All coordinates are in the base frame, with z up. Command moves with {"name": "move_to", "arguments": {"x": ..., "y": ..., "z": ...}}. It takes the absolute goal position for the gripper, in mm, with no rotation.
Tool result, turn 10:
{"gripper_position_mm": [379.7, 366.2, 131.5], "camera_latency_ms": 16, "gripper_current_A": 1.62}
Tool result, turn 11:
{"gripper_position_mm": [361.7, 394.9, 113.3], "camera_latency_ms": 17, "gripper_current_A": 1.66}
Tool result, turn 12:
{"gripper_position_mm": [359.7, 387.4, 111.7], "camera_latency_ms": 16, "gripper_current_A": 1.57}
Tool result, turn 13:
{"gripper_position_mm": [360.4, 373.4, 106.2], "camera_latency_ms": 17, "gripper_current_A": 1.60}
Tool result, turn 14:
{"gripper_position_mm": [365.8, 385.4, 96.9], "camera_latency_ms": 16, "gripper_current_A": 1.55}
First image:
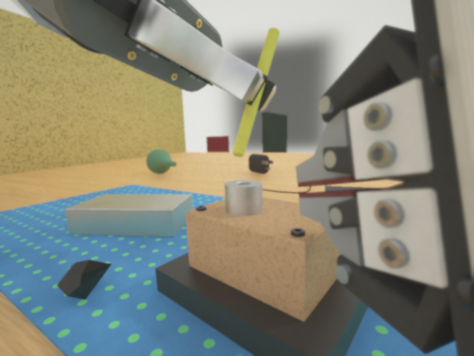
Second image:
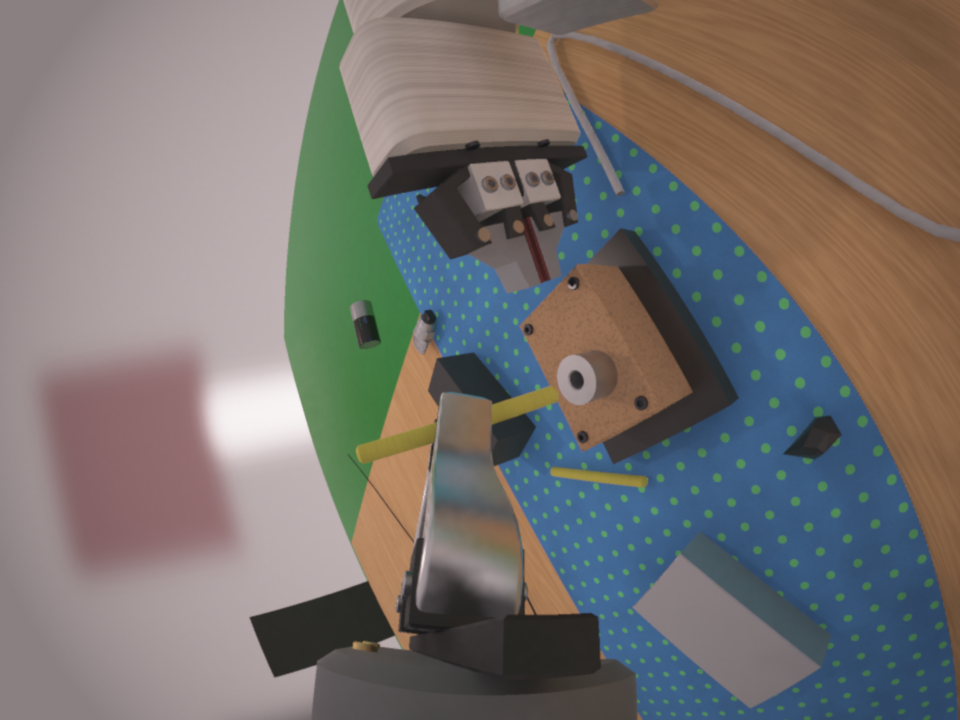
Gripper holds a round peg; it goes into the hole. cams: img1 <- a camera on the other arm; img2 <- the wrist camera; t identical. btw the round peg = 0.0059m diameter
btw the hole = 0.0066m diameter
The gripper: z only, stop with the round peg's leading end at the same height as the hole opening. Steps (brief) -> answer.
Now at [365.8, 385.4, 96.9]
Move by [0.0, 0.0, -12.9]
x: 365.8 + 0.0 = 365.8
y: 385.4 + 0.0 = 385.4
z: 96.9 - 12.9 = 84.0
Answer: {"name": "move_to", "arguments": {"x": 365.8, "y": 385.4, "z": 84.0}}

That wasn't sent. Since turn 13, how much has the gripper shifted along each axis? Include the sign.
[5.4, 12.0, -9.3]
